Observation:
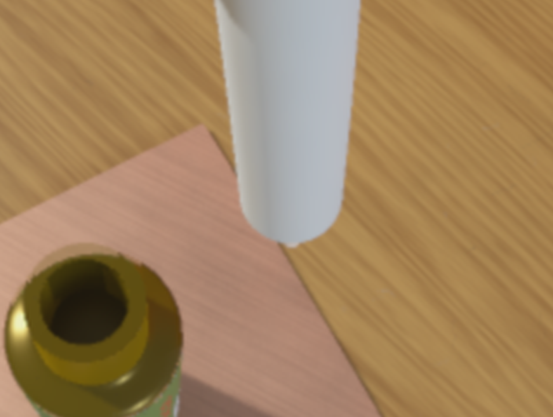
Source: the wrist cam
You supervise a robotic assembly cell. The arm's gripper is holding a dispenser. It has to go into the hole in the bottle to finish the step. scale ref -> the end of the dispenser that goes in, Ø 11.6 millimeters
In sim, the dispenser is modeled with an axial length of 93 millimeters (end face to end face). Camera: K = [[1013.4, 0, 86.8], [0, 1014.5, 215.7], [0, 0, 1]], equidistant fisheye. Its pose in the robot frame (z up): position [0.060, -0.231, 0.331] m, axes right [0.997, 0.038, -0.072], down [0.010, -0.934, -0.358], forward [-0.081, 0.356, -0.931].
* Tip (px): (291, 241)
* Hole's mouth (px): (83, 301)
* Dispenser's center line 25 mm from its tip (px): (290, 174)
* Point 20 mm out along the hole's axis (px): (73, 262)
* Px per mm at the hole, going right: 6.2
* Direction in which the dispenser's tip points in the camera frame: [0.18, 0.39, 0.90]
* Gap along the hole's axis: 3 mm
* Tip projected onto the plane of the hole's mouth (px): (289, 246)

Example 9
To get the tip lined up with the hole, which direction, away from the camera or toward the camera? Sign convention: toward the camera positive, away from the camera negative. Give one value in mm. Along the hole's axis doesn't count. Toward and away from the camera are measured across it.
12

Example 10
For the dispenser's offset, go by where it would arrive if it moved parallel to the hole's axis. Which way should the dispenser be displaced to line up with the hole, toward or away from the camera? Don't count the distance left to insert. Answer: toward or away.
toward

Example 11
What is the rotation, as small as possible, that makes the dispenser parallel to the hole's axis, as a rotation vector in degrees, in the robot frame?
[2, 7, 0]

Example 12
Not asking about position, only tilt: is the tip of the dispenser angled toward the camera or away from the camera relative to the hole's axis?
Toward

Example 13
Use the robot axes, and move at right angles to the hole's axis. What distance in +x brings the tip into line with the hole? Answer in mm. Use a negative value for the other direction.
-33

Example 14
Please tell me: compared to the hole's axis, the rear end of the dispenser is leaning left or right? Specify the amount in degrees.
7 degrees left

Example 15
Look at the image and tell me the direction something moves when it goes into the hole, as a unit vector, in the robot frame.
[0.00, 0.00, -1.00]
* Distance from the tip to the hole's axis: 35 mm
